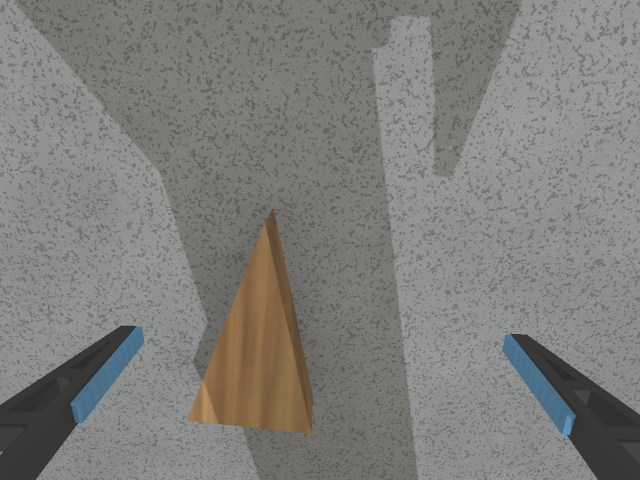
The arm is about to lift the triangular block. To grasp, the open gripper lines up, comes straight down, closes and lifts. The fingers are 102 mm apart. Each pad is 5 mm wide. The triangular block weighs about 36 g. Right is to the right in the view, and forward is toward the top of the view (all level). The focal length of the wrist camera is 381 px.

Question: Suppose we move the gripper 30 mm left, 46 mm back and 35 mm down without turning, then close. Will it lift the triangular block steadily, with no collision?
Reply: No.

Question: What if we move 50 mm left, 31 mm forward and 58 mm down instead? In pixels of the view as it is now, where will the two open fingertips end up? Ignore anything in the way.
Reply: (75, 186) and (327, 191)

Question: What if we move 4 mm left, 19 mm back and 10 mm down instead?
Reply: (154, 367) and (467, 374)

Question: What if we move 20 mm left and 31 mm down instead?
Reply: (128, 285) and (410, 291)

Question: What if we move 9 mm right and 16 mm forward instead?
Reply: (169, 284) and (547, 291)

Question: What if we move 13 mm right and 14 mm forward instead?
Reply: (183, 290) and (560, 298)

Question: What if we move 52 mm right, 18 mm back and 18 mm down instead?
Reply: (324, 350) and (623, 357)
